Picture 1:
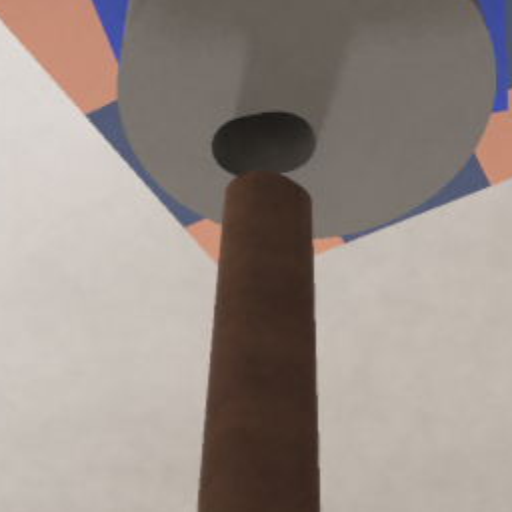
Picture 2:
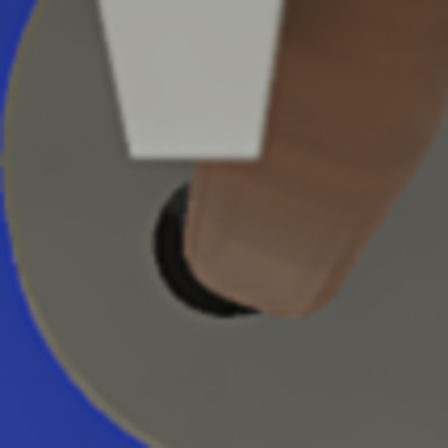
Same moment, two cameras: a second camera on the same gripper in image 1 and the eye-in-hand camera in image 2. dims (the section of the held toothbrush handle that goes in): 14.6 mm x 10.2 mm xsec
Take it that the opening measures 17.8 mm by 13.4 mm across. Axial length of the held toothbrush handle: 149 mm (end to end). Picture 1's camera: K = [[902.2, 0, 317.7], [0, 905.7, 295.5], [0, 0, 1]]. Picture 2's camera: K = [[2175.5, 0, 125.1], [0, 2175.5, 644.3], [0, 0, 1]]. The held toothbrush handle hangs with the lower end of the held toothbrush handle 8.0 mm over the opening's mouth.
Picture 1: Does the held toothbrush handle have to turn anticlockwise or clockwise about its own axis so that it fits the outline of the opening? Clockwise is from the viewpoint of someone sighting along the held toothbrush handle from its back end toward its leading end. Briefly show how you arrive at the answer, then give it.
Across its leading end, its midline runs from [243, 179] to [293, 193]
Matched to the opening, that would run from [243, 190] to [294, 182]
So it's rolled about 31° clockwise
Answer: anticlockwise

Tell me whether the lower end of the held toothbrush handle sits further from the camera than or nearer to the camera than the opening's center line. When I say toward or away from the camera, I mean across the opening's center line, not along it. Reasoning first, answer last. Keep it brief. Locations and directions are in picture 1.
Leading end at [268, 186], opening at [263, 145]
Gap along the axis ≈ 8.0 mm
Pushed straight in, it lands at [267, 155]
Its miss has a component of 9.9 px further from the camera
Scale that way ≈ 4.59 px/mm
Offset = 9.9 / 4.59 = 2.2 mm
Answer: further

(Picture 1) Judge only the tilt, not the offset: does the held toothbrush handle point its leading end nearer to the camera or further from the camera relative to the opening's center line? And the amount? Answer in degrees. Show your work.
If it were straight, the held toothbrush handle would be seen about 42° from end-on
It's seen about 37° from end-on
Its back end leans 42 - 37 = 5° nearer to the camera, so its leading end points further from the camera
Answer: further, 5°

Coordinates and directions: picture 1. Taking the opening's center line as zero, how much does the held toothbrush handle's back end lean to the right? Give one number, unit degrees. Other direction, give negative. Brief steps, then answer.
Leading end at [268, 186]
50 mm back along its center line: [261, 428]
If it were straight, that would be at [277, 447]
The difference has a component of 15.4 px to the left
At about 7.84 px/mm, that's 15.4 / 7.84 = 2.0 mm
Its back end leans asin(2.0 / 50) = 2° that way, so its leading end points to the right
Answer: -2

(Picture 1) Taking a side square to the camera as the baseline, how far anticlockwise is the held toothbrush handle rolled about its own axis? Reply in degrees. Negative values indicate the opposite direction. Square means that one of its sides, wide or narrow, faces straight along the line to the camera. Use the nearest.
-17
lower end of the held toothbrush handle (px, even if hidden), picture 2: [262, 257]
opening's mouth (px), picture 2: [249, 240]
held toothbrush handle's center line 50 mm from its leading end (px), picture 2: [310, 131]
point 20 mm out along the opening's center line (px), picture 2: [271, 219]
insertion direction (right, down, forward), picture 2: [-0.04, -0.10, 0.99]
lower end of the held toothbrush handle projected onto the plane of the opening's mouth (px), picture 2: [254, 264]

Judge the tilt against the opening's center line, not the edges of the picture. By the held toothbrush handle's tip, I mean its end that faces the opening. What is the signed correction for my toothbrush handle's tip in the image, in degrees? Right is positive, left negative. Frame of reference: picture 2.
-2°

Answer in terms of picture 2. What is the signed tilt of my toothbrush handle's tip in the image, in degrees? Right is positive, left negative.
2°
